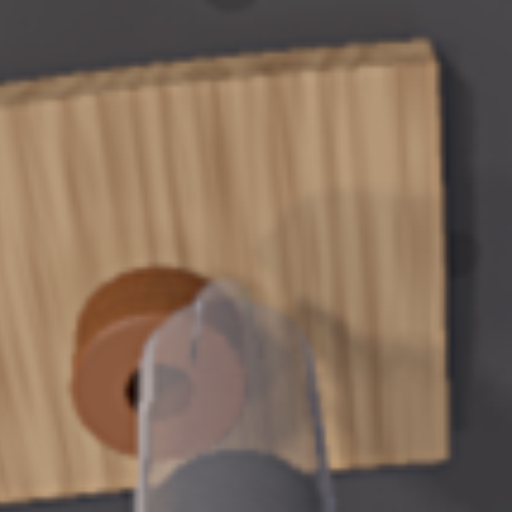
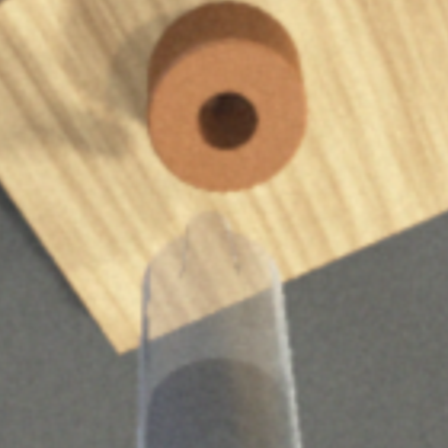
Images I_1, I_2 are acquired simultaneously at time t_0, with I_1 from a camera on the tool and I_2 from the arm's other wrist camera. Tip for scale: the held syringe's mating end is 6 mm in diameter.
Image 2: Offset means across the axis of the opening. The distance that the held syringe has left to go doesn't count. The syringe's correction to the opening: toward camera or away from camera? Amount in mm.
Toward camera, 11.4 mm.
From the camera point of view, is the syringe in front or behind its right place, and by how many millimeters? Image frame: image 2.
Behind, 11.4 mm
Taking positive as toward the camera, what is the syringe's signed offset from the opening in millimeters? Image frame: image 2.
-11.4 mm
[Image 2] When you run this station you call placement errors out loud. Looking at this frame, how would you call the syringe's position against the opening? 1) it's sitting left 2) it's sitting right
1
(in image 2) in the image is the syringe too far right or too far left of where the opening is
too far left
